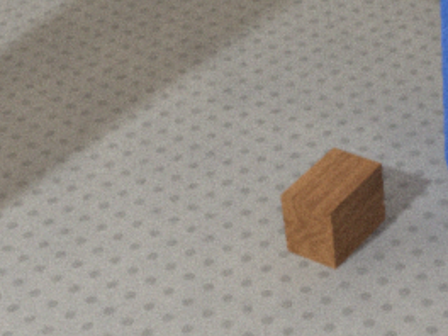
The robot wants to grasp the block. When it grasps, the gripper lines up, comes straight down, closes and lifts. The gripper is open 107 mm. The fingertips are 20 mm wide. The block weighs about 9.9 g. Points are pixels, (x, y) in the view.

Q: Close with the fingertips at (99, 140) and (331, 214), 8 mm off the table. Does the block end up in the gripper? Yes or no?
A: No
